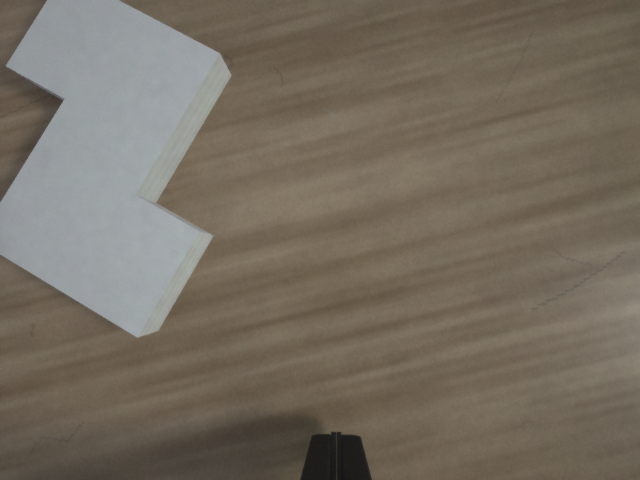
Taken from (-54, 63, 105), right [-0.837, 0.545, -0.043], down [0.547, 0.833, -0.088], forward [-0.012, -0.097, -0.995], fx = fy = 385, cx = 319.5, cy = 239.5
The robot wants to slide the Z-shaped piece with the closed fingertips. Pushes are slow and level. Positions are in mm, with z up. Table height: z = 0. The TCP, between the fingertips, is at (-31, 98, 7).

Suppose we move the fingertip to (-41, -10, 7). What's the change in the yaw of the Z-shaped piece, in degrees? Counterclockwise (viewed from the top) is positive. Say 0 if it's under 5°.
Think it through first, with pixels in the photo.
The push goes from (336, 447) to (149, 71).
In the photo, it goes mostly up.
The center of mass is at (112, 152).
The push's line passes right of the center of mass.
Pushing up, right of the center of mass, turns it counterclockwise.
Answer: 22

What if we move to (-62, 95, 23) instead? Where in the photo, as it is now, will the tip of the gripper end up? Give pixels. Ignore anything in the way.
(454, 381)

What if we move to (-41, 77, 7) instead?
(324, 349)

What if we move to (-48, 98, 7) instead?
(395, 408)
